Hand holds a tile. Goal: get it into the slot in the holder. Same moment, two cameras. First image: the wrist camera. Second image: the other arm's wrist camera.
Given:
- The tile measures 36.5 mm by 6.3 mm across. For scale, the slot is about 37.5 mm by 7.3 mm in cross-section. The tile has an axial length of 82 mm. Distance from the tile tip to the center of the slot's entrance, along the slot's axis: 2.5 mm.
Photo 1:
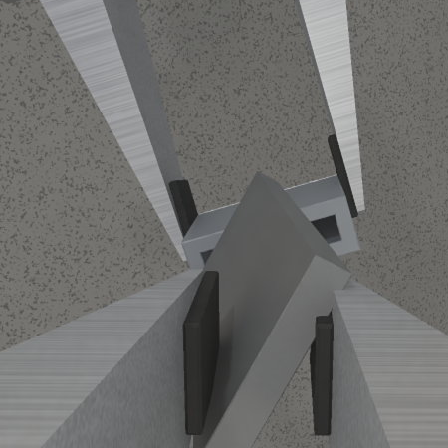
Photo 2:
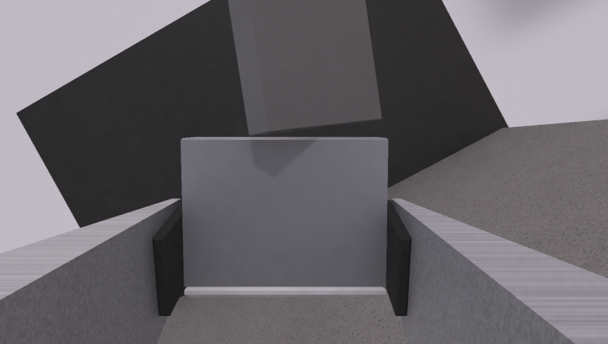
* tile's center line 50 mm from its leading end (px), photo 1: (251, 299)
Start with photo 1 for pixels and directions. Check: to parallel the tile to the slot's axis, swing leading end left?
no
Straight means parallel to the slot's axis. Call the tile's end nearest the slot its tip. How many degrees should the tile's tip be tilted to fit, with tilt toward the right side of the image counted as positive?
8°
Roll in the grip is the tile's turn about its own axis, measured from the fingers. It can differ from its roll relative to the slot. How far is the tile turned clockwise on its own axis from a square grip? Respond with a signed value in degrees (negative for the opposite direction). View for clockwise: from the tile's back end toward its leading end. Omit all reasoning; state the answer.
29
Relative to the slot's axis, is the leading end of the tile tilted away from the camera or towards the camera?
away
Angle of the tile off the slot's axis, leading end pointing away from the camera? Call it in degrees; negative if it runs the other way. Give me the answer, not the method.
2
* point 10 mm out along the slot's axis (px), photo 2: (285, 94)
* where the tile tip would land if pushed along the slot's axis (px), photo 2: (321, 137)
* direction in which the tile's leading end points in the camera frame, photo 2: [0.15, 0.99, 0.05]
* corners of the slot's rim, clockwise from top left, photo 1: (200, 253), (334, 215), (341, 240), (208, 278)
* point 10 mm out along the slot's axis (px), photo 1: (270, 257)
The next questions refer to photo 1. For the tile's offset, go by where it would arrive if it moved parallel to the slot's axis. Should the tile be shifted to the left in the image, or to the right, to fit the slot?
It should be shifted to the right.
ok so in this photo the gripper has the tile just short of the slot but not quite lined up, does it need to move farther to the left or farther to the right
farther to the right
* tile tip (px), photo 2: (321, 126)
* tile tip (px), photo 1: (234, 236)
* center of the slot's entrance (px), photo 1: (271, 246)
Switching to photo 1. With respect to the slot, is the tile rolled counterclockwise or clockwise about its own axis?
counterclockwise
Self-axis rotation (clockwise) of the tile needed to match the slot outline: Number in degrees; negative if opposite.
44
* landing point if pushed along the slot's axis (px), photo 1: (234, 234)
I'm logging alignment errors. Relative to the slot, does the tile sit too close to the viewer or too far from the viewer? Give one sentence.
It sits too close to the viewer.
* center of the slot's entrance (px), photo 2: (285, 137)
